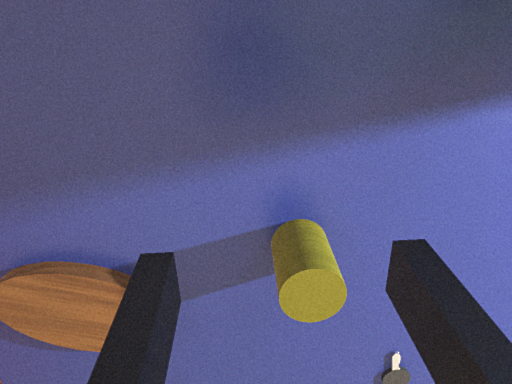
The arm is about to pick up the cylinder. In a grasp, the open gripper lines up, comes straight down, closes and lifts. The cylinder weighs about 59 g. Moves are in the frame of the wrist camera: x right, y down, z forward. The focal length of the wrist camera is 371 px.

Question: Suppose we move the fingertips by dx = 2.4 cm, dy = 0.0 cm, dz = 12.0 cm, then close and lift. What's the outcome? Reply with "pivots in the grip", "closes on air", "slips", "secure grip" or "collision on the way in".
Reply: slips
